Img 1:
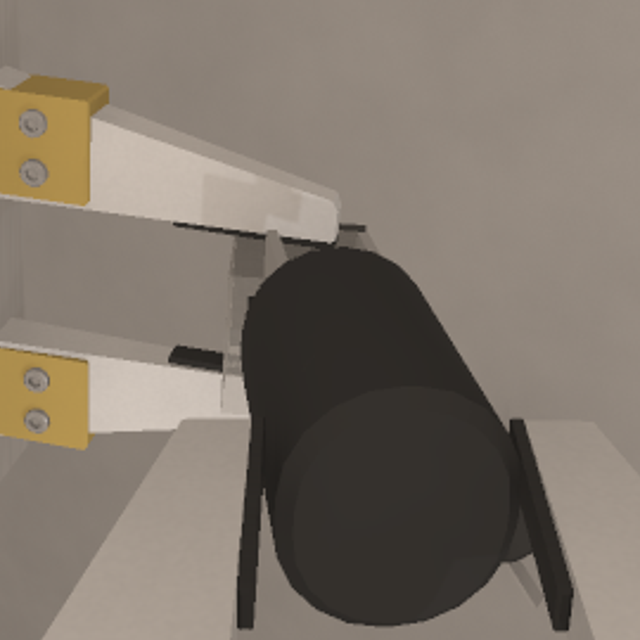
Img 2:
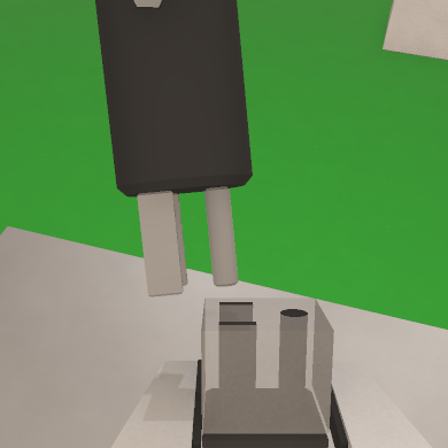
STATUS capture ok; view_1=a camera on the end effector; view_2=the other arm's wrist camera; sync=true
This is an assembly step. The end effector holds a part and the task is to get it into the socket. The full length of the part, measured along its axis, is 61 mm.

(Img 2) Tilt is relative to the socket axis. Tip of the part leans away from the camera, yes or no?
No

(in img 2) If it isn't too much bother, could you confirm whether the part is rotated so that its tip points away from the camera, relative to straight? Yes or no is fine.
No

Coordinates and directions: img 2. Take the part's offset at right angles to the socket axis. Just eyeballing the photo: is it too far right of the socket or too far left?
It's too far left.

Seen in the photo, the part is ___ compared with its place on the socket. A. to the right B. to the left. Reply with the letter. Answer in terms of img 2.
B

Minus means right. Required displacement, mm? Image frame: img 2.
-13.0 mm

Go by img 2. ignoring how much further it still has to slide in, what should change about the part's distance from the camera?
make it closer

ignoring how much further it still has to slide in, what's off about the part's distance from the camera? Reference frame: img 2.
it's too far

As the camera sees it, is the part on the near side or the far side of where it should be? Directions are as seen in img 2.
the far side

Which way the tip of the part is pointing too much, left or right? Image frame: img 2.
It points too much to the right.

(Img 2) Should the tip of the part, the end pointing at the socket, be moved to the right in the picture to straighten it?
No
